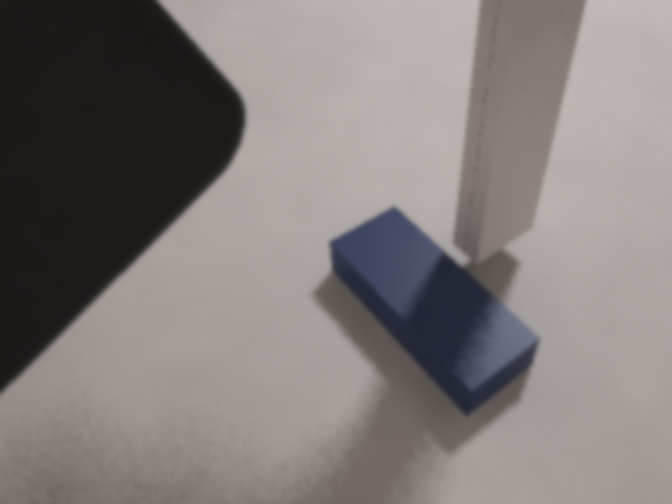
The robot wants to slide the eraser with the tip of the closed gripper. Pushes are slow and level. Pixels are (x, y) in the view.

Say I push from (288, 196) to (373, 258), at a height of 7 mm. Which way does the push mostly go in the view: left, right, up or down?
right

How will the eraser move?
It slides along with almost no turn.
